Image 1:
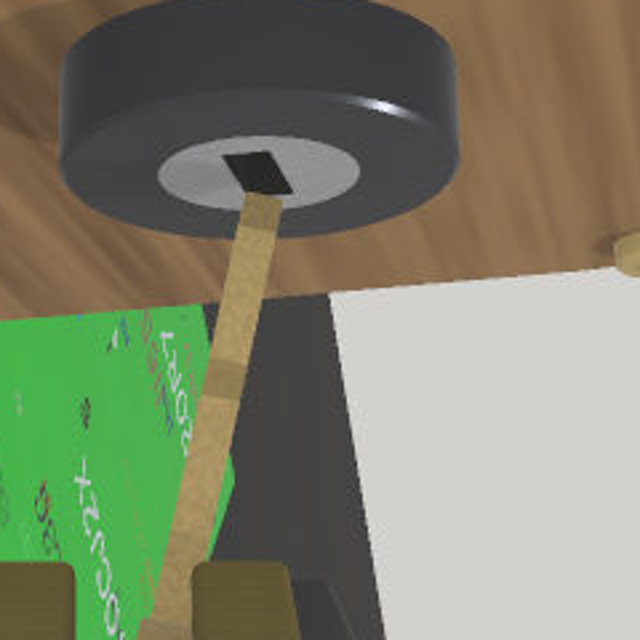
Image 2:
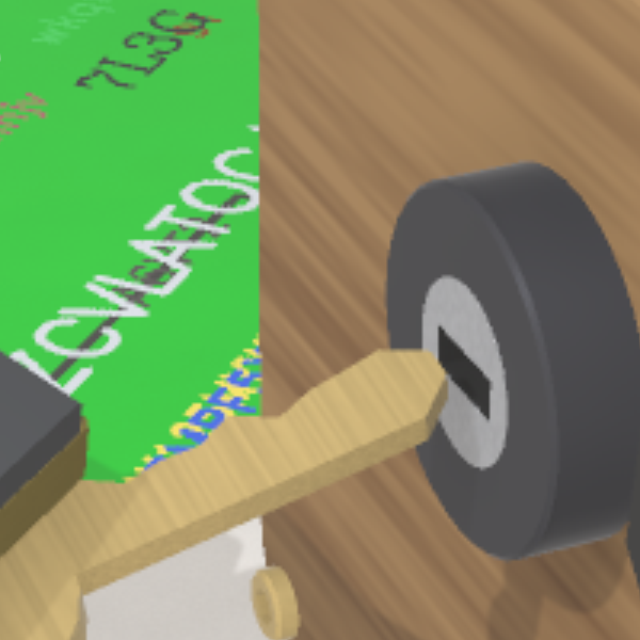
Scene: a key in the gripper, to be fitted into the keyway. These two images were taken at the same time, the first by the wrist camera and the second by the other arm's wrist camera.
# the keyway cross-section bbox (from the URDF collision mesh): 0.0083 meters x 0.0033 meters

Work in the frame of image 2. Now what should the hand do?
Swing the key's rear end 11° toward the top of the picture and 7° to the near side, pivoting on its tip. Twist it 16° counterclockwise, as seen from its rear end. Then slide it straight in.
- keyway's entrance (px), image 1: (258, 174)
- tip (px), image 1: (264, 200)
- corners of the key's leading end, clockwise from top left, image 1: (246, 191), (283, 199), (281, 208), (244, 200)
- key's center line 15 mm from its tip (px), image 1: (216, 414)
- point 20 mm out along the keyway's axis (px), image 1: (264, 464)
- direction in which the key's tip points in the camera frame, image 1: [0.22, -0.94, 0.25]
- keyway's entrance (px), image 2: (464, 372)
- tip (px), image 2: (439, 373)
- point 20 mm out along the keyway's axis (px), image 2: (195, 432)
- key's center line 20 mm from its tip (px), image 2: (179, 490)
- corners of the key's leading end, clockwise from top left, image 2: (431, 351), (446, 373), (448, 396), (433, 374)
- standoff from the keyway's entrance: 1.9 mm
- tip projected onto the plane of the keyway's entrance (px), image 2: (464, 368)
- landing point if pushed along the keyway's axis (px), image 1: (263, 174)
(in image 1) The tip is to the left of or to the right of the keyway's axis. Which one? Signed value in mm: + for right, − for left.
+0.3
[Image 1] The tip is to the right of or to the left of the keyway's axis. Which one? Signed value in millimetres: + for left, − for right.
-0.3
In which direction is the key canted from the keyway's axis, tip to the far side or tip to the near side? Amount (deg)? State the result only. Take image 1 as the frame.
3° to the near side
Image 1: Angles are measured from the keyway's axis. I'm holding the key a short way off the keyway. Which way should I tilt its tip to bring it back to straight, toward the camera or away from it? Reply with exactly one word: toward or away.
away
